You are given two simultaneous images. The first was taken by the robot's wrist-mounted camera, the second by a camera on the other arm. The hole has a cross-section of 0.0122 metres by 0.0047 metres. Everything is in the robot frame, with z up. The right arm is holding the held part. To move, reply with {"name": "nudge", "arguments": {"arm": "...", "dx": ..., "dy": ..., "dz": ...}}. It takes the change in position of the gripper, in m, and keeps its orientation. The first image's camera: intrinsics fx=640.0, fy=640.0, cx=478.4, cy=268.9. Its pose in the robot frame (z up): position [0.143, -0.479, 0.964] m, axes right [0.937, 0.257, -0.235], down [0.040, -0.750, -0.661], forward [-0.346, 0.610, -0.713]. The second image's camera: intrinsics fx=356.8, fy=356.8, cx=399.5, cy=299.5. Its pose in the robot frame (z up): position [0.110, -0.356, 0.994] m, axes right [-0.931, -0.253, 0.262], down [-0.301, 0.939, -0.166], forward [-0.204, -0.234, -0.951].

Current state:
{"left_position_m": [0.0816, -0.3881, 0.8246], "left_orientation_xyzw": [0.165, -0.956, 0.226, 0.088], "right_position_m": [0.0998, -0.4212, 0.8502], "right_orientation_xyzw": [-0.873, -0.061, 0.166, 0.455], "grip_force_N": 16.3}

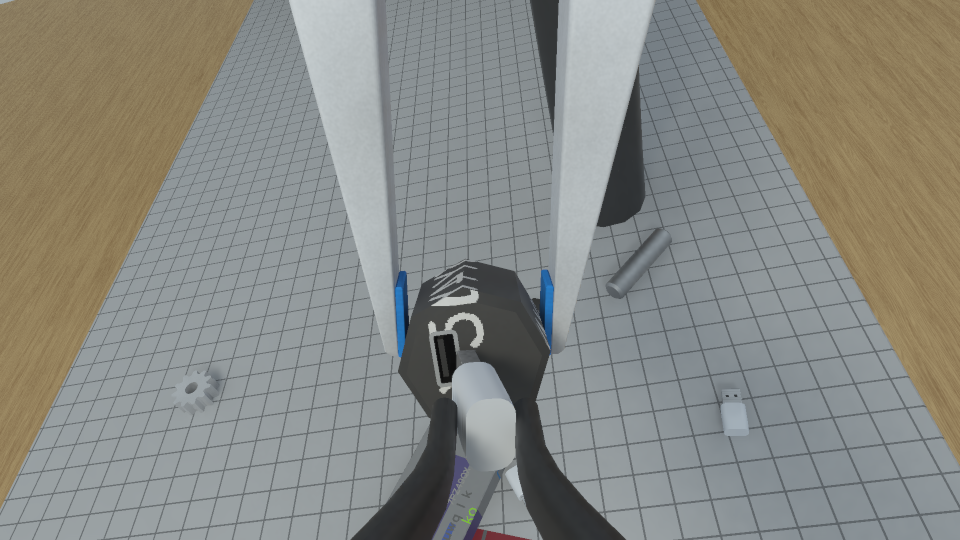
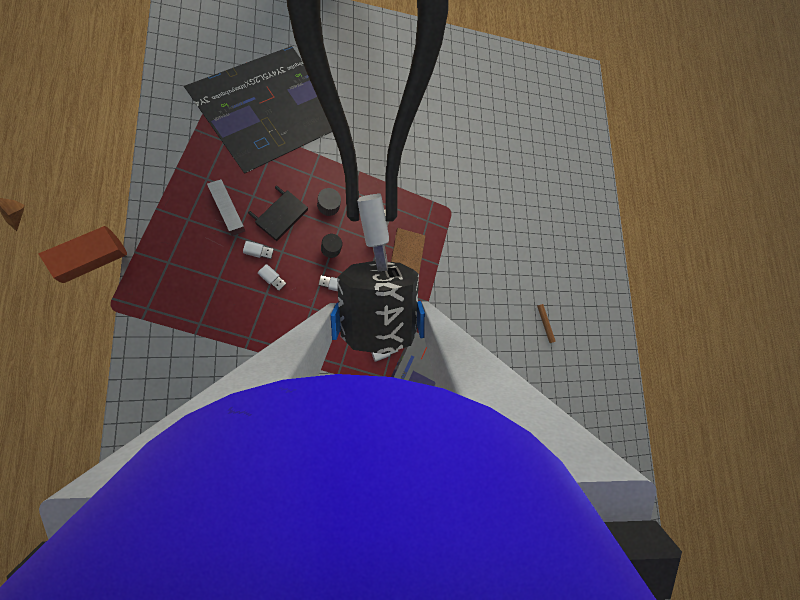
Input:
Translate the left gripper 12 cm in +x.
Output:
{"name": "nudge", "arguments": {"arm": "left", "dx": 0.1200, "dy": 0.0000, "dz": 0.0000}}
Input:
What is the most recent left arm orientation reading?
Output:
[0.165, -0.956, 0.226, 0.088]
